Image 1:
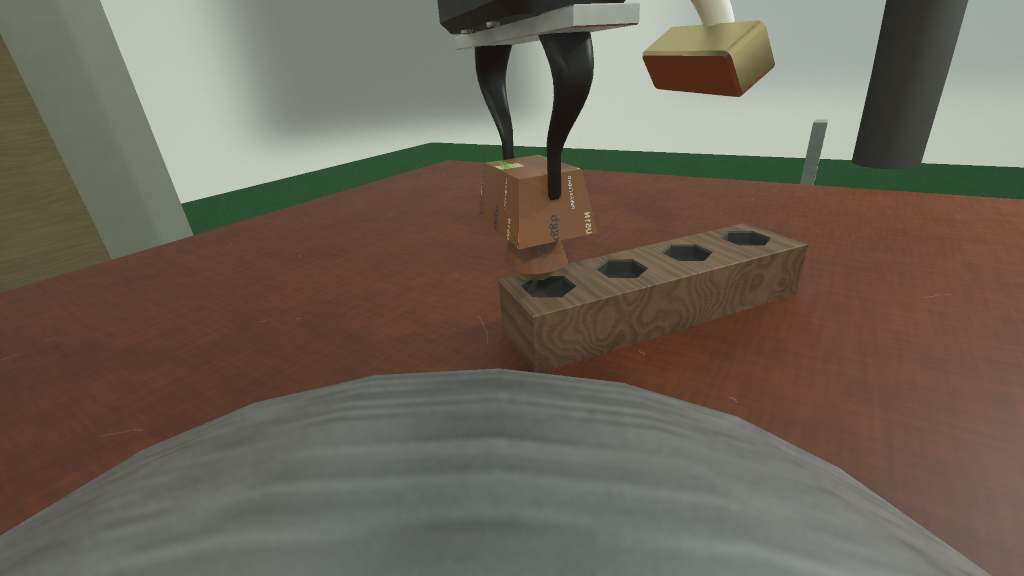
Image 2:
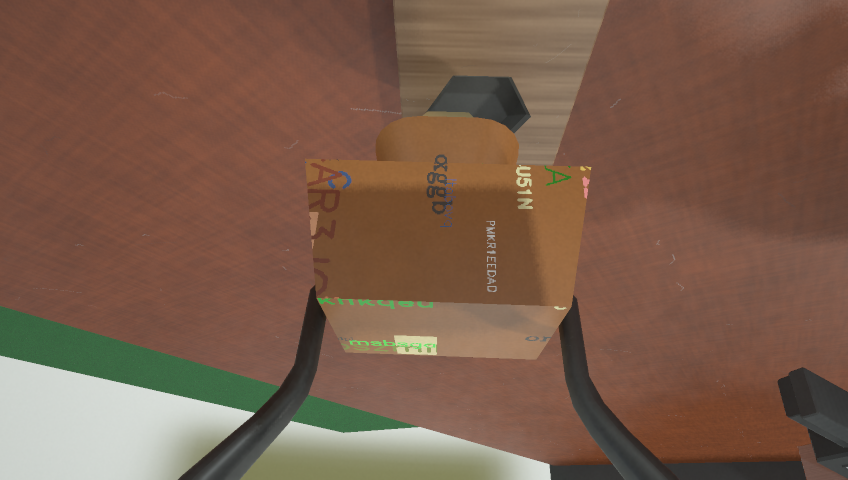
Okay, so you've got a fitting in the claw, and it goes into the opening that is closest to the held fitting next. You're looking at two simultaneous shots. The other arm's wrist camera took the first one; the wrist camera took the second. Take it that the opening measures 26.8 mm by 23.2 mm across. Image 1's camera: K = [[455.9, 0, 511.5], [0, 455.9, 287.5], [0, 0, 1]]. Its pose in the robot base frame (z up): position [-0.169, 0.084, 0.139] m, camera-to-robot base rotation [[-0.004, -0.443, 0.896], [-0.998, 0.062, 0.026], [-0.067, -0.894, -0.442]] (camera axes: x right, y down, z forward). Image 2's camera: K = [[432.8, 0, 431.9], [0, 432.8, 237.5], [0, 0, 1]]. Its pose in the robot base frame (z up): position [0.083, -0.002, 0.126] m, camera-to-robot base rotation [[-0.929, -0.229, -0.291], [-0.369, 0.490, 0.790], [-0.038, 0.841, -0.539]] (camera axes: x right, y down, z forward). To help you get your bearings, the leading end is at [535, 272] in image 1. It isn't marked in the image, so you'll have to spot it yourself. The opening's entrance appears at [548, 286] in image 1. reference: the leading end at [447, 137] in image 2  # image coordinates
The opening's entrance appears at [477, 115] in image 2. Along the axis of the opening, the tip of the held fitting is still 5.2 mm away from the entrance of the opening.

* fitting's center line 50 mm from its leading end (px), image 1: [530, 178]
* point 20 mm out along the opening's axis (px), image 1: [547, 250]
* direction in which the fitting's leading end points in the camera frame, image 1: [0.07, 0.89, 0.44]
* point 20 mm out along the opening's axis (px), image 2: [479, 170]
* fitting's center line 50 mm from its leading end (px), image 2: [442, 306]
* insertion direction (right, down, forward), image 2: [0.04, -0.84, 0.54]
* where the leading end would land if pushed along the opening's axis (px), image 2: [447, 124]
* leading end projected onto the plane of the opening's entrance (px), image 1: [535, 281]
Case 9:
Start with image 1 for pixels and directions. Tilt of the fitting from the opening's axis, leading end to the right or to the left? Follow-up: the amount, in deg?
0 deg
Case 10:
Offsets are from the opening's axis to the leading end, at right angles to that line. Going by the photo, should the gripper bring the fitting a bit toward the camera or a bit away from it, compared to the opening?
A bit toward the camera, 6.1 mm.
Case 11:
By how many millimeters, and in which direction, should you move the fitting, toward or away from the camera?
6.1 mm toward the camera
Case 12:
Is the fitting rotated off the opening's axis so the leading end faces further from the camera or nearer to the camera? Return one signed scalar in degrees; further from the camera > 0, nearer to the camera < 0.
0
